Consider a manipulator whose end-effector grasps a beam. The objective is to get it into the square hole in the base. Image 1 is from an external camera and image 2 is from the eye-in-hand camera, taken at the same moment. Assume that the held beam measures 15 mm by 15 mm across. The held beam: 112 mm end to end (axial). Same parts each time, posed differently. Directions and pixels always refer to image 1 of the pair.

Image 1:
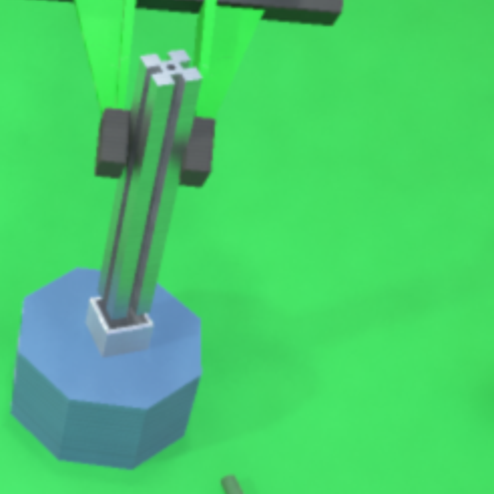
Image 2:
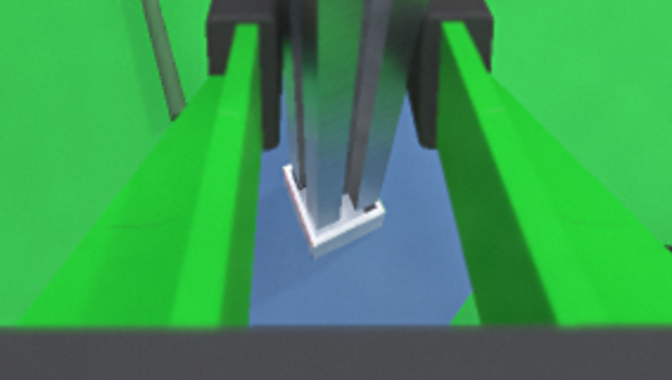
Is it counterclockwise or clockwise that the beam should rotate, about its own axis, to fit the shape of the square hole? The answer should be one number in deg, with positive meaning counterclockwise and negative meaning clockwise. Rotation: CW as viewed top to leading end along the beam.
0

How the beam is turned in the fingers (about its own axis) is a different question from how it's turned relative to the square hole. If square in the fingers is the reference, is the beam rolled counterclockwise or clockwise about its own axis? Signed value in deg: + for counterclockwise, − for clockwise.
23

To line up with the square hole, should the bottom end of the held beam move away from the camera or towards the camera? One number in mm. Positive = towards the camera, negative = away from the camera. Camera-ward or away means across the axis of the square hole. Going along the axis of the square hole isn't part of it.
0.1

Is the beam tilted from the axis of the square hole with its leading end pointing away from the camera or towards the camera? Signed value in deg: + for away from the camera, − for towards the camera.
0

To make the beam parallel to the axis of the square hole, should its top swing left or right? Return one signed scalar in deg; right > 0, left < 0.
0
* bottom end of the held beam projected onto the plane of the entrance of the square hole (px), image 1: (121, 311)

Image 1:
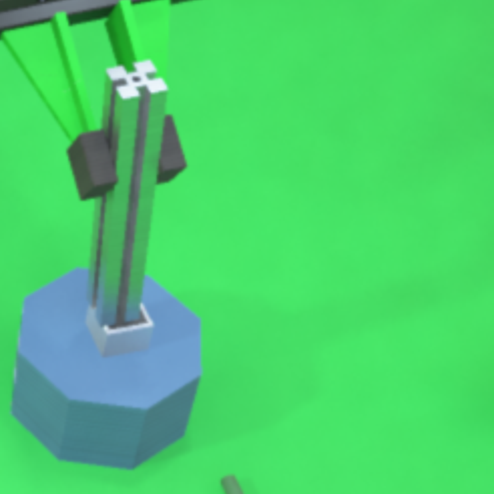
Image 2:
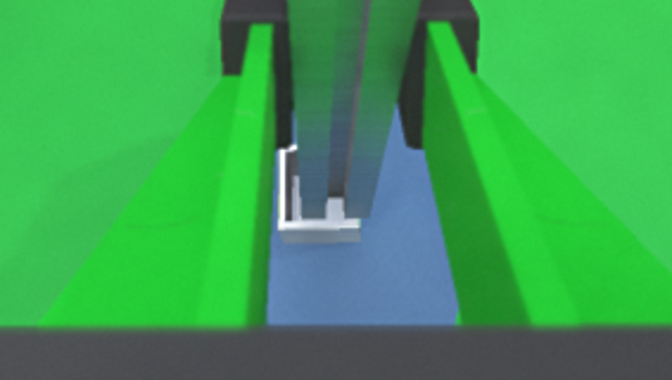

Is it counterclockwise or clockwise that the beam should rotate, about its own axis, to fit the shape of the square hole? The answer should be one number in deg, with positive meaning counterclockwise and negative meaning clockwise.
0

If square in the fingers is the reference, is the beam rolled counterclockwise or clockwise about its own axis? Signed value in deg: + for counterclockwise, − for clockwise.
0

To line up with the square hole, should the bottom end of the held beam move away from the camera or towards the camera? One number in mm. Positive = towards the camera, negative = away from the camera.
-1.6

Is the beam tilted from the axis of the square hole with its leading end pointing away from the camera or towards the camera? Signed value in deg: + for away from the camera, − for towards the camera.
2

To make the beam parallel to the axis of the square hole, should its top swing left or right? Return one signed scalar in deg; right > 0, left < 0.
3
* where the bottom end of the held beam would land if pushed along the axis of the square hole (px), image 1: (111, 312)
